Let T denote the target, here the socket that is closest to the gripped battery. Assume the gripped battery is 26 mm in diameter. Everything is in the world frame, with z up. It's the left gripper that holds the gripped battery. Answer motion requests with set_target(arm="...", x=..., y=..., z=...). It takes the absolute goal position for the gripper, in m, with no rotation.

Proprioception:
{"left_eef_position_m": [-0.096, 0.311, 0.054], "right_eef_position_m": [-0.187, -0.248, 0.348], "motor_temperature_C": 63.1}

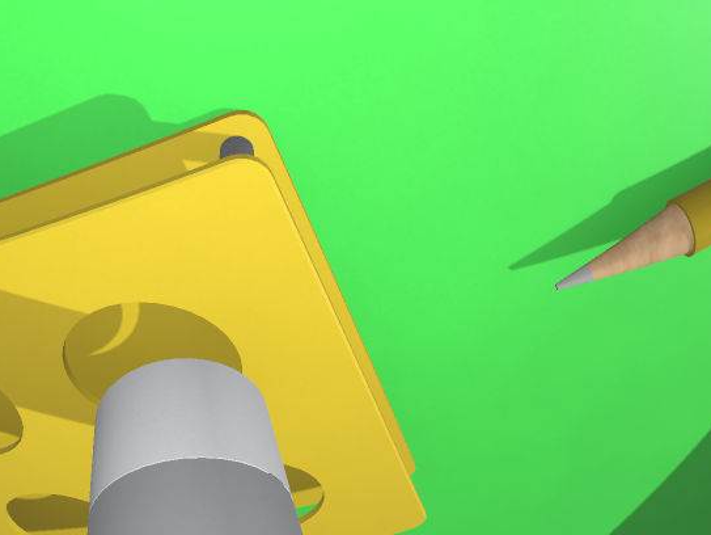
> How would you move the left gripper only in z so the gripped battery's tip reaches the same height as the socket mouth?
set_target(arm="left", x=-0.096, y=0.311, z=0.047)
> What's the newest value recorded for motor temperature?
63.1 C
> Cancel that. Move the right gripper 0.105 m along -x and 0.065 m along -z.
set_target(arm="right", x=-0.292, y=-0.248, z=0.283)
